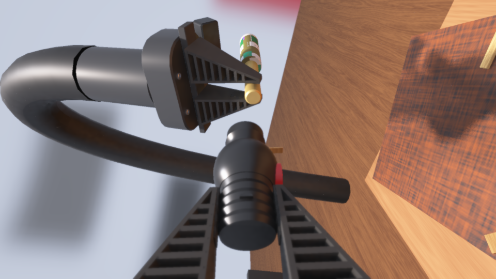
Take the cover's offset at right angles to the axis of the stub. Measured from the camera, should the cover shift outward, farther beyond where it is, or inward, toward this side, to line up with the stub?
Outward
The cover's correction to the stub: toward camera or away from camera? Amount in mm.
Away from camera, 3 mm.
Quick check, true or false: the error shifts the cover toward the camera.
True
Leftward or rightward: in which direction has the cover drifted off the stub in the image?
Leftward
